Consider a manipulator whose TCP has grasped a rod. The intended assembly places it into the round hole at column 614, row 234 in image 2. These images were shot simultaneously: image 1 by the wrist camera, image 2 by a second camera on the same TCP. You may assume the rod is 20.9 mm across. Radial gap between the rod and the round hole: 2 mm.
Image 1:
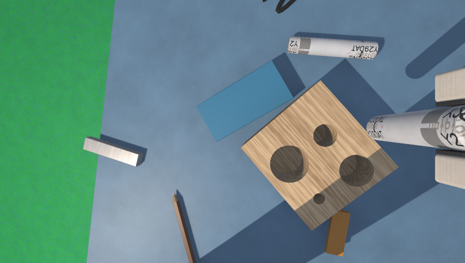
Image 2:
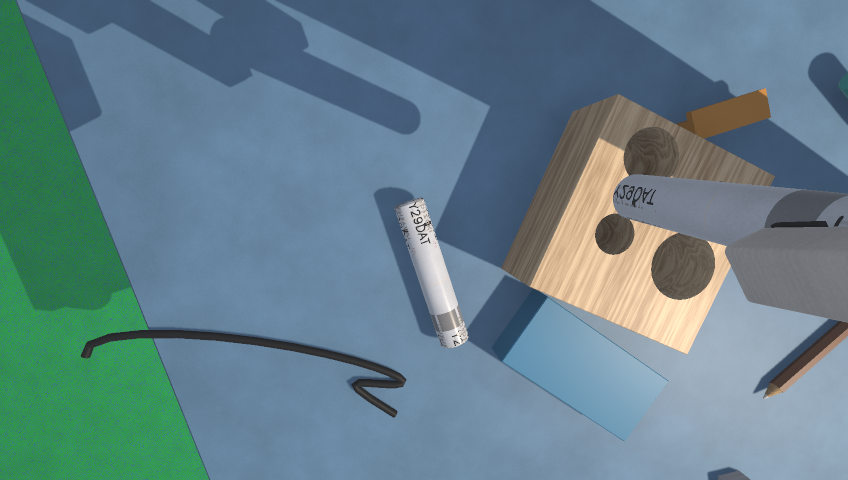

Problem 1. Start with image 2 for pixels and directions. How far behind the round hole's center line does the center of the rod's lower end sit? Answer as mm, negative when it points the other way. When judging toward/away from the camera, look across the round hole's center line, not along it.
-25.5
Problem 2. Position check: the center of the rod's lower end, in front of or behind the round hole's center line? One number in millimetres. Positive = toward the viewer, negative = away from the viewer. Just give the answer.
25.5
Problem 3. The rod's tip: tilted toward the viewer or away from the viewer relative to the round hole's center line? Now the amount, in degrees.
0°
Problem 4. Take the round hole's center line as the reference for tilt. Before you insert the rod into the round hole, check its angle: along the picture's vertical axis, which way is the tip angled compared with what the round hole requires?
Up
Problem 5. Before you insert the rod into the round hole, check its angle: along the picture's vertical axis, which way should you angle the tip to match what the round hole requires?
Down
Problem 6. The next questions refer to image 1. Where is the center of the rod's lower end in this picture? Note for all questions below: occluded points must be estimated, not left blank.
x=379, y=128
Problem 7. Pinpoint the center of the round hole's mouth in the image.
x=325, y=135
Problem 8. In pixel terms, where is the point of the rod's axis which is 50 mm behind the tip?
x=412, y=128
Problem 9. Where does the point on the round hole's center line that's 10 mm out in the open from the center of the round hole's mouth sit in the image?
x=327, y=136
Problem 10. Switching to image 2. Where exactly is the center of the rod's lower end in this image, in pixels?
x=632, y=196
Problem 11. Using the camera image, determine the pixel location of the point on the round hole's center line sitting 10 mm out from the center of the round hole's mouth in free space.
x=624, y=236
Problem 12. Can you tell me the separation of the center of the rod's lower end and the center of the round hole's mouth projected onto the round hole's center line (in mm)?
50.3 mm
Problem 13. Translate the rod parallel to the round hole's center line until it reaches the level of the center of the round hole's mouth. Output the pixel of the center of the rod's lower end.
x=580, y=194
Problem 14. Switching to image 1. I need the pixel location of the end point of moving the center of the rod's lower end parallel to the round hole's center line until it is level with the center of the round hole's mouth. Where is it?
x=355, y=125
